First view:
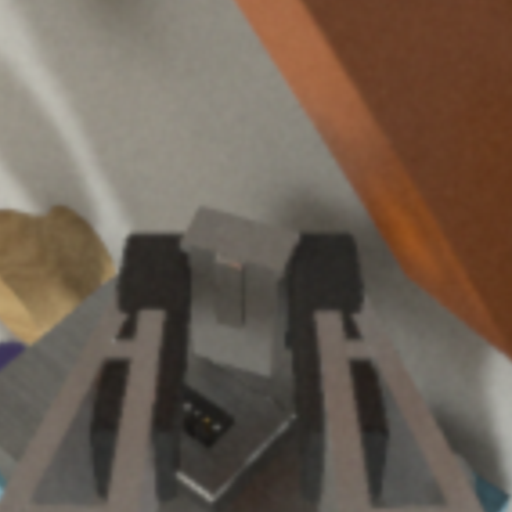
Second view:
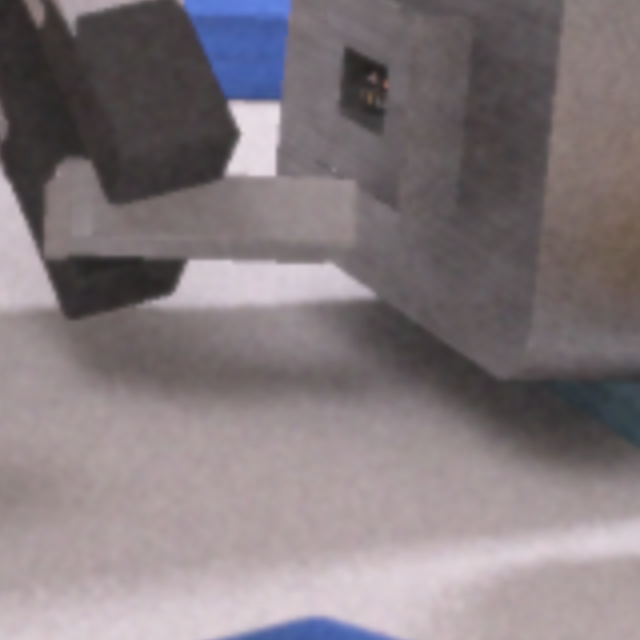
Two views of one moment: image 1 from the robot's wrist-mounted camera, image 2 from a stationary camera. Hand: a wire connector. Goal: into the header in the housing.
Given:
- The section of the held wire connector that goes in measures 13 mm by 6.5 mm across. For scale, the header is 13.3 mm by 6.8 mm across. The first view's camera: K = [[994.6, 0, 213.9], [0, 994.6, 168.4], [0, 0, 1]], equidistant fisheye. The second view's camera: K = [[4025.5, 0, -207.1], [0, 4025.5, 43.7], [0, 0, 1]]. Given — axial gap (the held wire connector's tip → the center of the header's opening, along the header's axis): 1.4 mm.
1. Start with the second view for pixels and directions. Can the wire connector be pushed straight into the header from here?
No. Tilt the wire connector's back end 5.2° toward the camera, pivoting on its tip. Turn it 20.1° clockwise, as seen from its back end. Move the wire connector 13 mm up in the image and 1 mm toward the camera. Then slide it straight in.
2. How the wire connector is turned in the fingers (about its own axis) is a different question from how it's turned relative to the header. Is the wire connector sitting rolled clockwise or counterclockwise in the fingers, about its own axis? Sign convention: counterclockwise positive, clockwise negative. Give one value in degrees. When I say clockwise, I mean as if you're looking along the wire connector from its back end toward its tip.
-20.3
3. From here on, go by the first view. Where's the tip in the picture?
[239, 350]
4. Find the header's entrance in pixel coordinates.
[191, 412]
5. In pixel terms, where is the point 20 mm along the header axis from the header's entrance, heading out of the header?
[175, 331]
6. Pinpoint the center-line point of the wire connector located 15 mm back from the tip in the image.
[239, 292]
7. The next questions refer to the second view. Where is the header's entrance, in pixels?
[363, 90]
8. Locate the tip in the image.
[340, 223]
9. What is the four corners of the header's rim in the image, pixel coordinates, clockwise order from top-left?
[344, 44], [389, 67], [382, 138], [337, 113]
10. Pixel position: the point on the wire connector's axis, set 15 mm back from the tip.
[186, 216]
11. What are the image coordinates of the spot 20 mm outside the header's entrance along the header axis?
[161, 82]
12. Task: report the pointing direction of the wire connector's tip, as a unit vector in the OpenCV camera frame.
[0.99, 0.05, 0.11]
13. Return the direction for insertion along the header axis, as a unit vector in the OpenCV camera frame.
[0.98, 0.04, 0.20]
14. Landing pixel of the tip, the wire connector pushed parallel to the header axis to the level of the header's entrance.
[354, 223]
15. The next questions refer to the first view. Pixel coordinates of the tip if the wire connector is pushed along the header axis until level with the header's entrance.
[240, 355]
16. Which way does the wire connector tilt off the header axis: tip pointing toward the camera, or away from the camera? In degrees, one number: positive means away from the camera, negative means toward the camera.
3.8
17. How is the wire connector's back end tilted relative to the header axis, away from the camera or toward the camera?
Toward
